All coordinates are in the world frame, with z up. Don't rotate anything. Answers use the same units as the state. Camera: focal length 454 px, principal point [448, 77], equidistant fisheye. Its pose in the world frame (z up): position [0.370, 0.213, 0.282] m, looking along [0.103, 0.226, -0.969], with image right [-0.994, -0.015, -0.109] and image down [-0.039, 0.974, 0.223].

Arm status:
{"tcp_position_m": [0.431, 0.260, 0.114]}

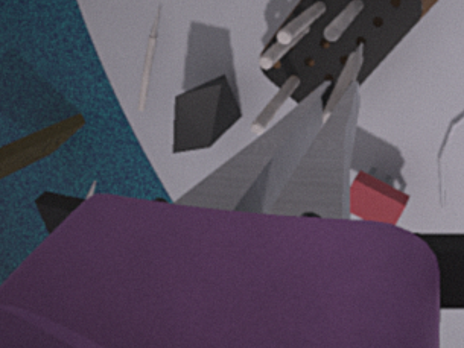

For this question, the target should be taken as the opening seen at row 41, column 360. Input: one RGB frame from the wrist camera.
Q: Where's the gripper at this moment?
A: [0.431, 0.260, 0.114]
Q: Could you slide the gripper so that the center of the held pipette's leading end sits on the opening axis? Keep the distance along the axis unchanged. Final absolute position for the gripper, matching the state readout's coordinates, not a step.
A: [0.436, 0.265, 0.114]
